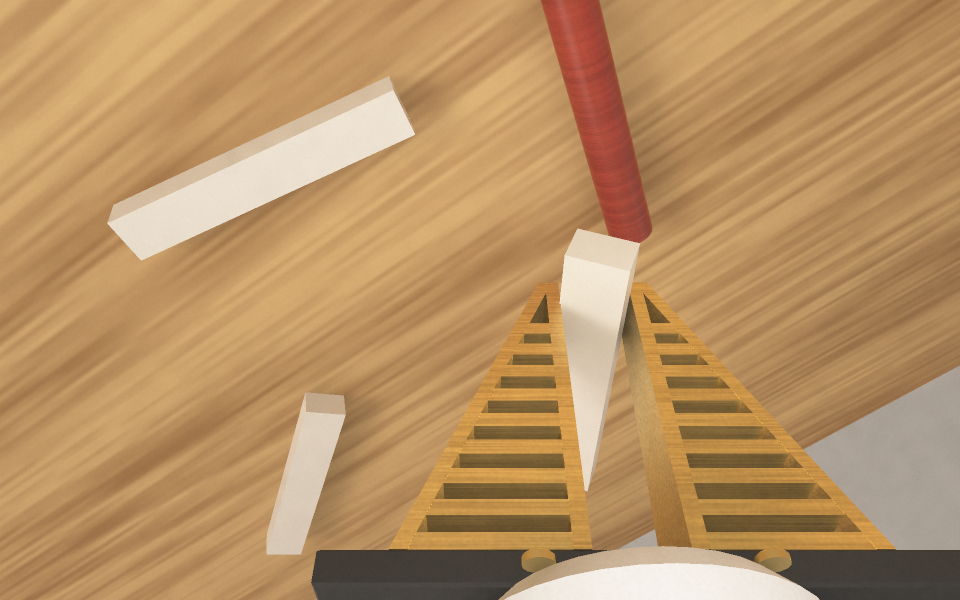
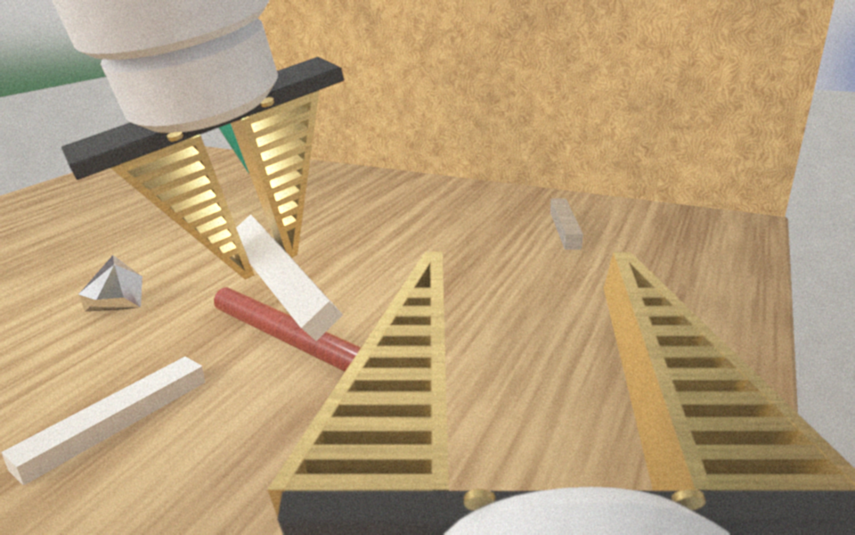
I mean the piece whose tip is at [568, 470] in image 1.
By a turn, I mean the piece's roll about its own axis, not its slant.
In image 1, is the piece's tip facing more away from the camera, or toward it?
away

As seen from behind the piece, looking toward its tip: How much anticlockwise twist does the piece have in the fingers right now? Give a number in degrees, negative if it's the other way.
-21.5

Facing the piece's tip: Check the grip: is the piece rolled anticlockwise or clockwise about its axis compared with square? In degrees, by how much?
21.5° anticlockwise
